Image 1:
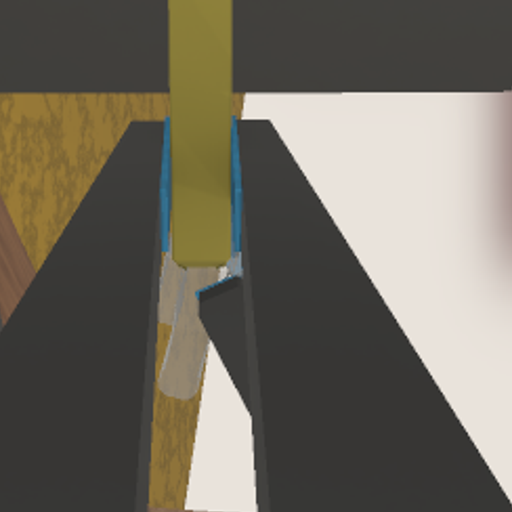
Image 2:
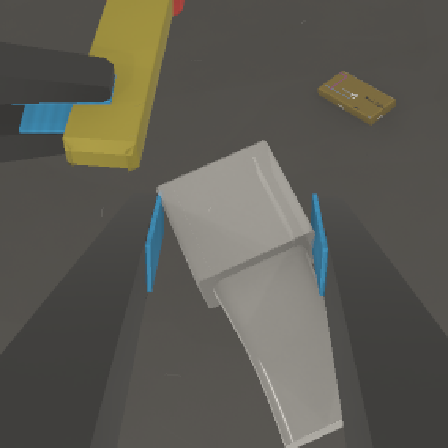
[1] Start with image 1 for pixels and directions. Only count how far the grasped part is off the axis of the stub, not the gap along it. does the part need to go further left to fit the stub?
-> yes
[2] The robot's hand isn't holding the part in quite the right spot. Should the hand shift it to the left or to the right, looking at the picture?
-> It should shift it to the left.
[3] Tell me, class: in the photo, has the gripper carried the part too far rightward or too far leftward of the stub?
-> It has carried it too far rightward.
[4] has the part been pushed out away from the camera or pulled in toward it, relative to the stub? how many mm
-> pushed out away from the camera, 24.8 mm
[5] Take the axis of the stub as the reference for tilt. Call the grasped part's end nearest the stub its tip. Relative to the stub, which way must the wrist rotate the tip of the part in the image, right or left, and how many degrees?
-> Left, 8 degrees
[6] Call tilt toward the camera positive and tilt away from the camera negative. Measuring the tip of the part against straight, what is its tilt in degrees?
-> +28°
